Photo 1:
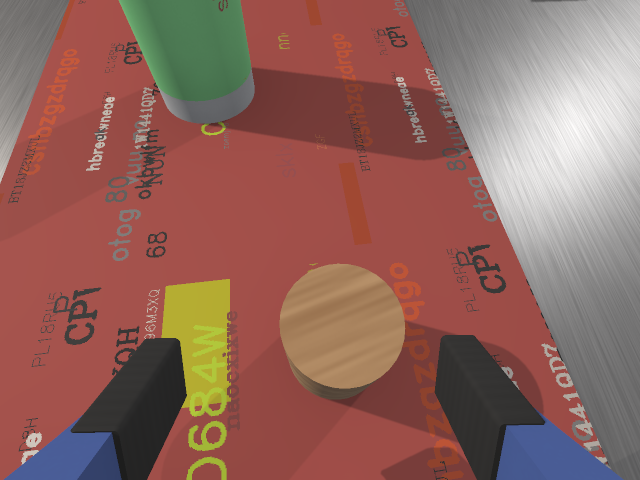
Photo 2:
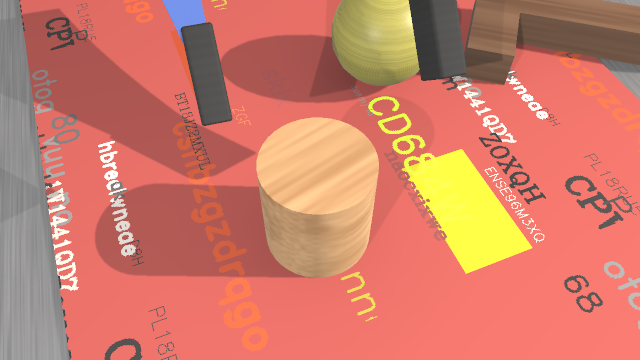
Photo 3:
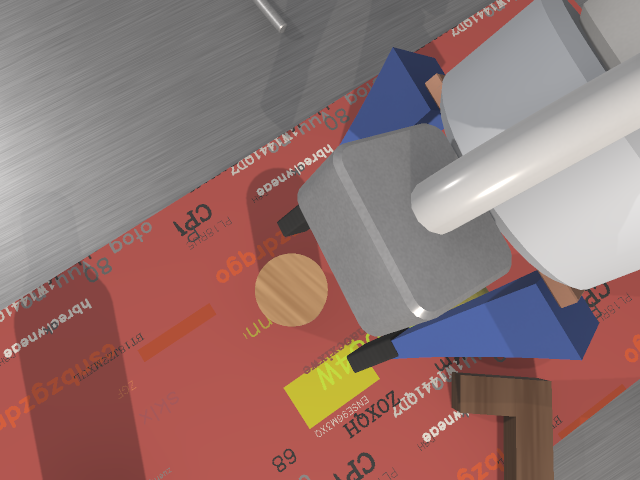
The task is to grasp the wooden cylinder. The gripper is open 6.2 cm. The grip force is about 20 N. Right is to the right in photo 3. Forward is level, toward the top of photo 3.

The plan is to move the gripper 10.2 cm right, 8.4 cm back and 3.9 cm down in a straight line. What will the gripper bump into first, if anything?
The ball
